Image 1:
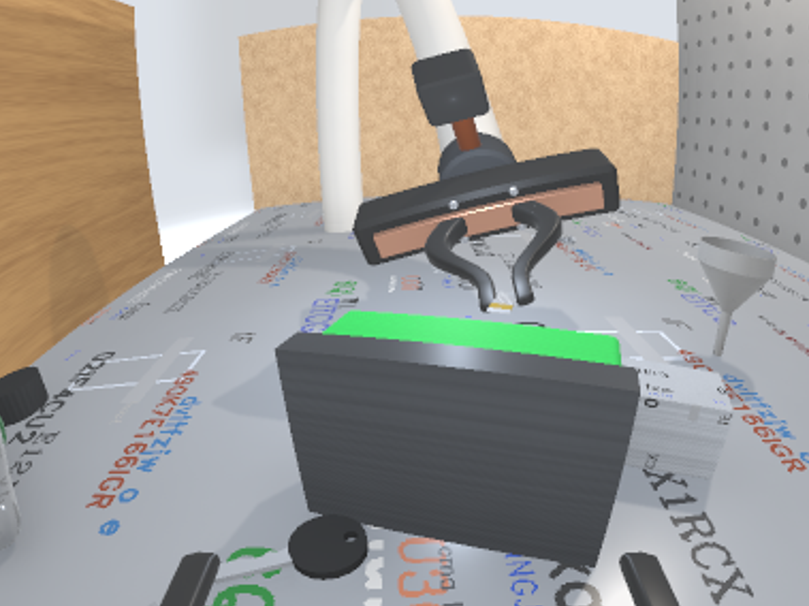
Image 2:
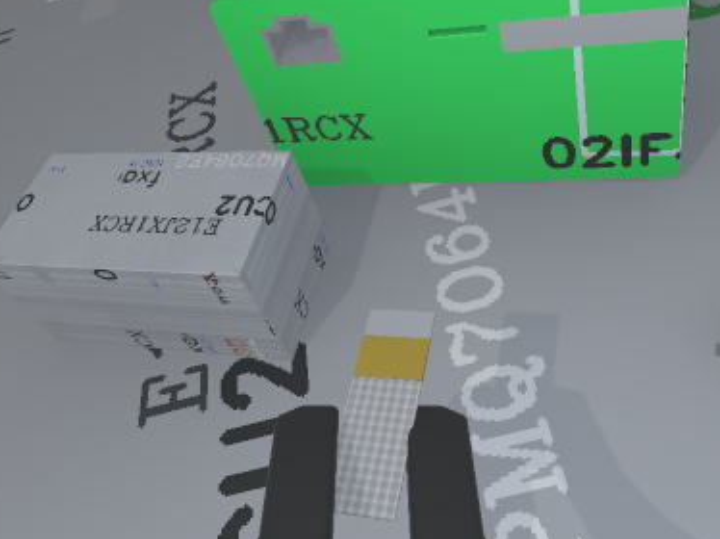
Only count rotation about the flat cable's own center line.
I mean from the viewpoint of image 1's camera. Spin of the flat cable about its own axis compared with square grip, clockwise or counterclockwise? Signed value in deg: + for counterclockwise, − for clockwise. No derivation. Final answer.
-16
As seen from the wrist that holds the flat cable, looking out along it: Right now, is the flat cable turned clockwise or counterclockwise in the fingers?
counterclockwise
